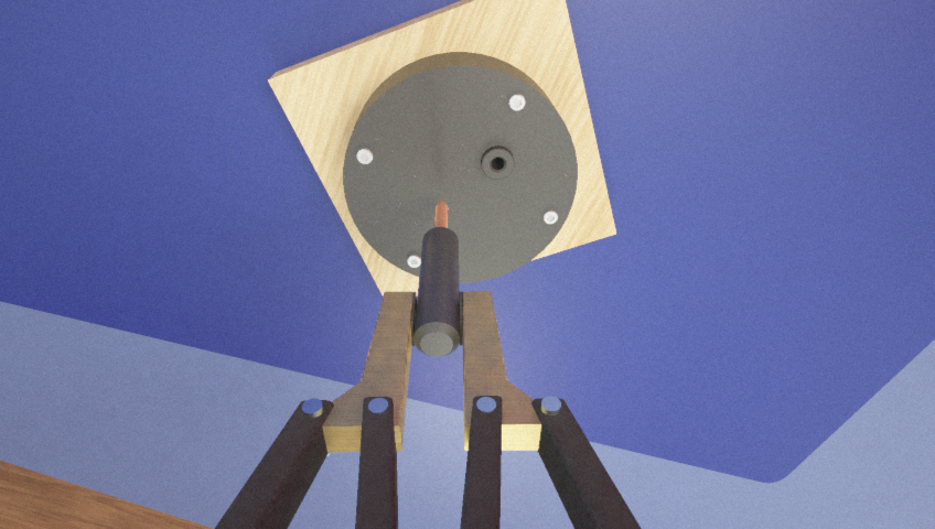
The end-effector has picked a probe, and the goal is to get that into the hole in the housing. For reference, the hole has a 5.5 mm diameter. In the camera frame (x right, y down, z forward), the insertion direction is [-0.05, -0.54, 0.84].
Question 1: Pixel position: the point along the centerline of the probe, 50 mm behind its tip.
(439, 266)

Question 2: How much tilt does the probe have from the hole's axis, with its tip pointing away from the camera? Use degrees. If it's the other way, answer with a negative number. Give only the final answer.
-1

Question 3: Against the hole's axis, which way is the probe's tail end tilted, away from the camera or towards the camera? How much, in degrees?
away, 1°

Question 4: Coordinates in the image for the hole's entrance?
(498, 164)

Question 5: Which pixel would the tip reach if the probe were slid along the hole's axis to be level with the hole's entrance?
(442, 198)

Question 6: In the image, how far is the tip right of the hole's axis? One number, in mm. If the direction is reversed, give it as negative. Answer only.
-25.0

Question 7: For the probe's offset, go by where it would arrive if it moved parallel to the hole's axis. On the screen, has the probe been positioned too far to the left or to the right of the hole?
It has been positioned too far to the left.

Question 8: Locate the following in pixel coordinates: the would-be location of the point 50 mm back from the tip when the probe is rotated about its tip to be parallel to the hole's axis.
(444, 263)

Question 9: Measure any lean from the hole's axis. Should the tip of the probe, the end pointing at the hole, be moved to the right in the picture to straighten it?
No

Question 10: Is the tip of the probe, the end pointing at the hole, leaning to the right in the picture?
Yes

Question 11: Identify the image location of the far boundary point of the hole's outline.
(498, 170)

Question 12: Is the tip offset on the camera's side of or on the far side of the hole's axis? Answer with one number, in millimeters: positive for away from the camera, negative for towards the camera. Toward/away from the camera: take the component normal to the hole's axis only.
11.4

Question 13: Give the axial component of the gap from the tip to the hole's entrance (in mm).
1.4 mm

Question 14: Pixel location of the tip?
(442, 199)

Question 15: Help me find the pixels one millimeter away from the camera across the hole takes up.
2.3
